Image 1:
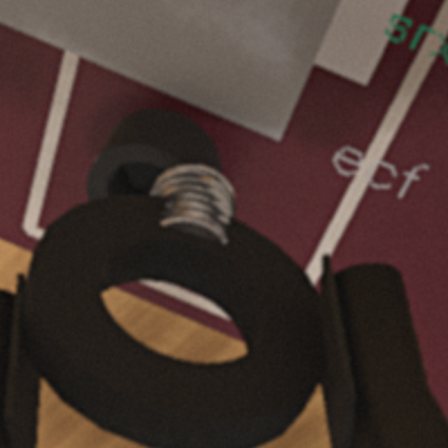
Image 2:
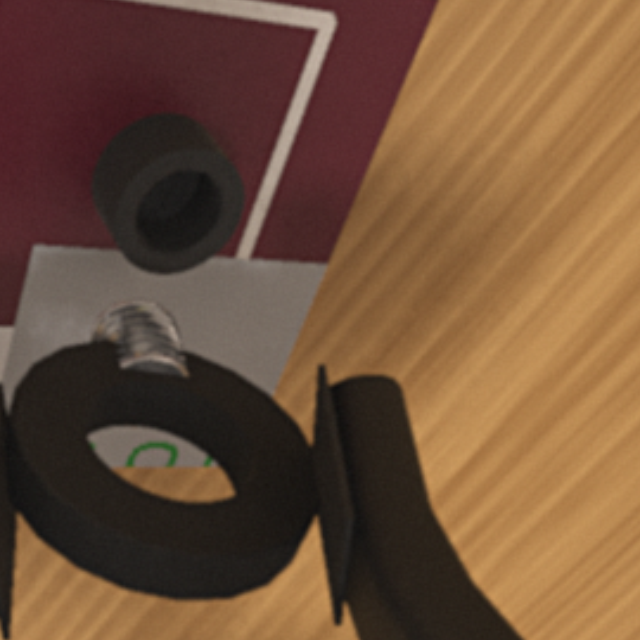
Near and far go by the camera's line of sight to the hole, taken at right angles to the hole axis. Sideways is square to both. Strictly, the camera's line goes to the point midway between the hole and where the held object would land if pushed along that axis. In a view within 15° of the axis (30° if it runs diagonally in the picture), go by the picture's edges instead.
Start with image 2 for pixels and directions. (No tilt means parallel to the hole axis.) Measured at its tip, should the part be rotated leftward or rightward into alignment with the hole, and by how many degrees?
Leftward, 10°
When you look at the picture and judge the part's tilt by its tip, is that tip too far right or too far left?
The tip is too far right.
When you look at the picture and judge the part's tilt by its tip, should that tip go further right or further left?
The tip should go further left.
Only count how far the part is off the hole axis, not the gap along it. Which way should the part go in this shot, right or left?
It should go right.
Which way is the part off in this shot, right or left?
It's off to the left.
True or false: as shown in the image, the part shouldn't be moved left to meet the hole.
True
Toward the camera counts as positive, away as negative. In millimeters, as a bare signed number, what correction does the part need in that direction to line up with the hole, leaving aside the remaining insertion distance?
3
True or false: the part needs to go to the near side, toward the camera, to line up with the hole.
True
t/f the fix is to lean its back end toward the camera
false
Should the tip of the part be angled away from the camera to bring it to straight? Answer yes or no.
no
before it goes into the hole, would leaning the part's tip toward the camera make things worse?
no
